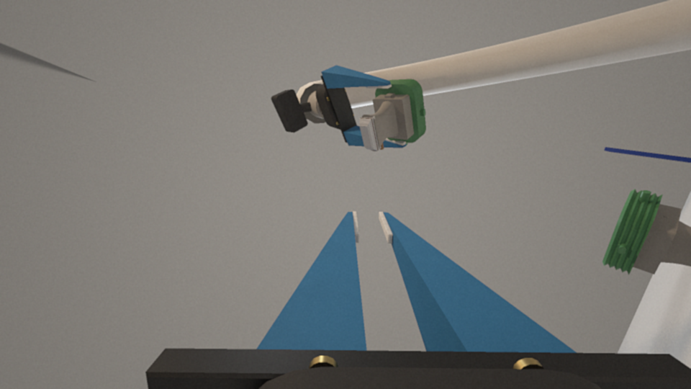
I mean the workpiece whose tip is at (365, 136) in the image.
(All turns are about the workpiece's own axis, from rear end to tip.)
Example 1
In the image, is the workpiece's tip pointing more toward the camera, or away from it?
Toward
